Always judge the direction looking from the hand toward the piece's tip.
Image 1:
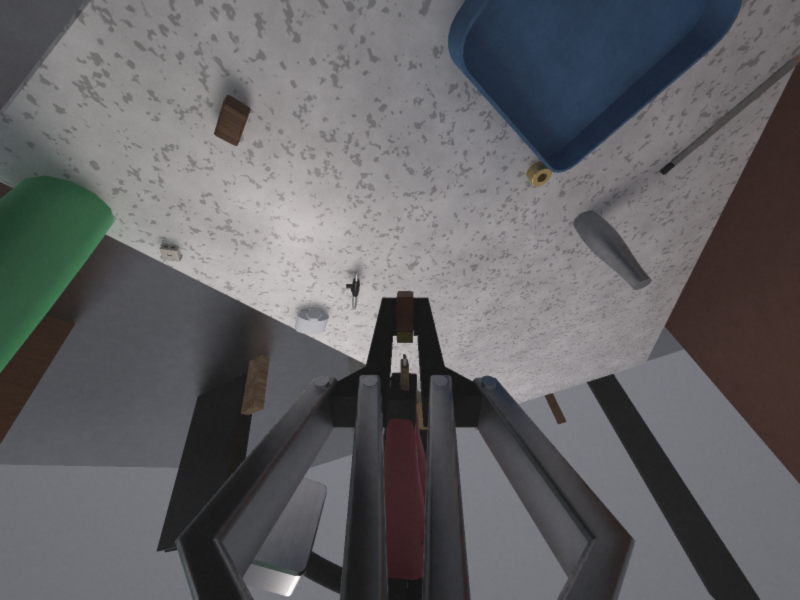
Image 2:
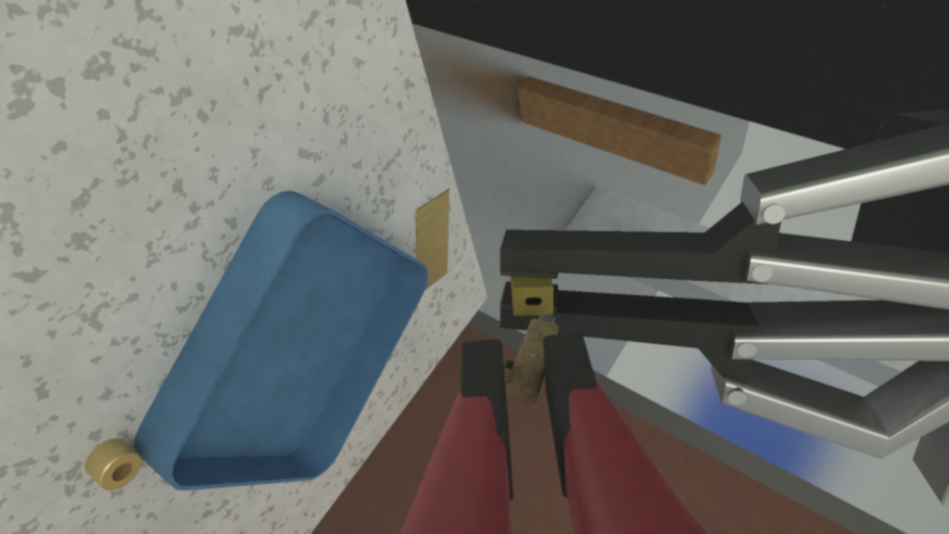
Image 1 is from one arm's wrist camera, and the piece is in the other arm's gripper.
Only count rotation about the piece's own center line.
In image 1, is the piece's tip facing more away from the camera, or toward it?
Toward
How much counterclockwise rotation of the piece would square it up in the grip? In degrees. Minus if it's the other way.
12
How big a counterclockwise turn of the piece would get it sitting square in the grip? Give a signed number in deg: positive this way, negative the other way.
12
